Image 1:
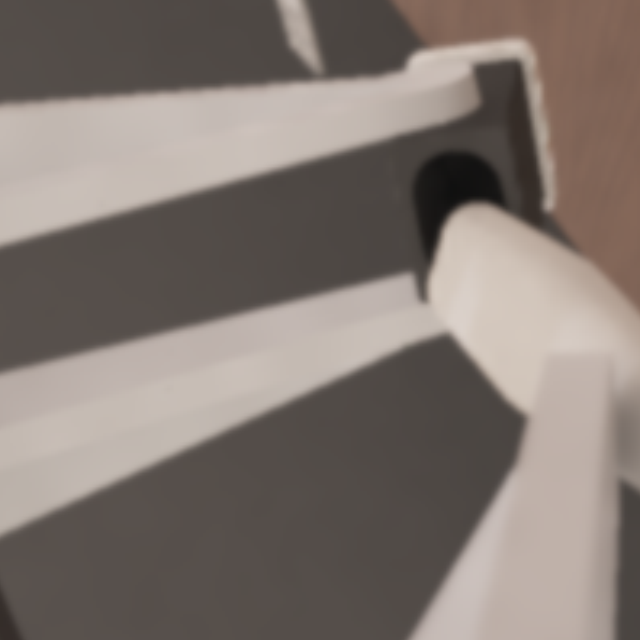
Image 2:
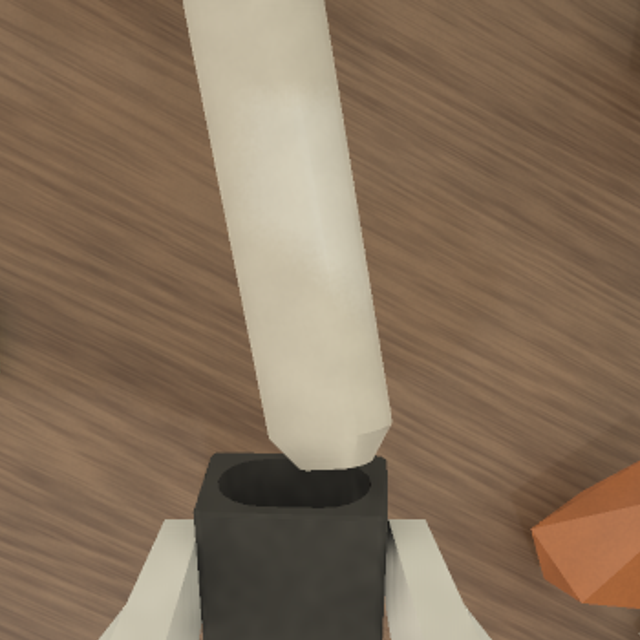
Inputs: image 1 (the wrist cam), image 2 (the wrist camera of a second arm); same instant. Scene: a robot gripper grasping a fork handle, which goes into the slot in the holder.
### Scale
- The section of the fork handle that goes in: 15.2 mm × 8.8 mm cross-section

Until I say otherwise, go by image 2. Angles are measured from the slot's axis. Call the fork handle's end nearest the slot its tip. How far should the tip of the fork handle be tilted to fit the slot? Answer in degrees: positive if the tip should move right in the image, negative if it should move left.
-10°

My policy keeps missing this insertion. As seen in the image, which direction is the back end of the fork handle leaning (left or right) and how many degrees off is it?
Left, 10 degrees
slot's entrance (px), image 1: (462, 218)
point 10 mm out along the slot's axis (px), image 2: (293, 404)

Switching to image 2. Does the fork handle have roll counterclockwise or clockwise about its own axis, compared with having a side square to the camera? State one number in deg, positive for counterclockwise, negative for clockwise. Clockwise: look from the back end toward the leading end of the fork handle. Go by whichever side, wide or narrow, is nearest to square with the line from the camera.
-33
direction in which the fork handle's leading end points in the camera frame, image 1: [-0.26, -0.17, 0.95]

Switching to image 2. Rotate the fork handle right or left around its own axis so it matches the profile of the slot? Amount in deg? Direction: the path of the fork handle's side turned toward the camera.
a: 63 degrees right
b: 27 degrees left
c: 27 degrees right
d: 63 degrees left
c
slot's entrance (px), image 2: (294, 482)
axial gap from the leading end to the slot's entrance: 3 mm
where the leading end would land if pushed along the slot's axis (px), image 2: (335, 483)
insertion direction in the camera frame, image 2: [0.01, 0.85, 0.52]
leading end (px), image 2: (335, 463)
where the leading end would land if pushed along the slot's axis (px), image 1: (469, 254)
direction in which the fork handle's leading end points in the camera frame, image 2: [0.18, 0.95, 0.27]
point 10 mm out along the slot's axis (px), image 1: (455, 245)

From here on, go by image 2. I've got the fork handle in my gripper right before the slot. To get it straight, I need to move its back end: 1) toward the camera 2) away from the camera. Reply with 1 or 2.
1

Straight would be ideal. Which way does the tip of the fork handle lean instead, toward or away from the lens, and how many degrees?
Toward the lens, 15°
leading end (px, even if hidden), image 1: (467, 261)

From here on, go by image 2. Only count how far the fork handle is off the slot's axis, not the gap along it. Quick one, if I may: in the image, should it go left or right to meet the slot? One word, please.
left
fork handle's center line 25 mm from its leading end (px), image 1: (498, 288)
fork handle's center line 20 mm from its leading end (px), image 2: (304, 288)

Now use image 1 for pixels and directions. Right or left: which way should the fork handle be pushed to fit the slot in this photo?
It should be pushed to the left.
